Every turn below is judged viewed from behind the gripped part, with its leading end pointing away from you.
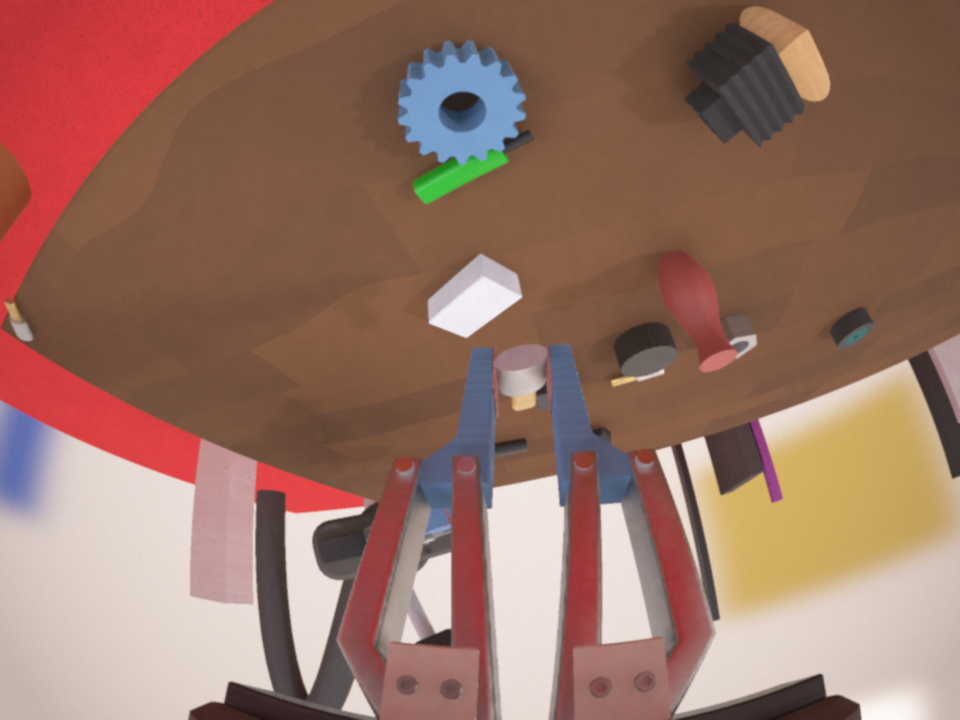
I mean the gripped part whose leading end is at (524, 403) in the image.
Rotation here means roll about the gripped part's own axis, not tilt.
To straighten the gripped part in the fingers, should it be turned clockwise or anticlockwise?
clockwise

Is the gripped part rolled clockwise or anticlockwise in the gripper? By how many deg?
anticlockwise, 13 degrees
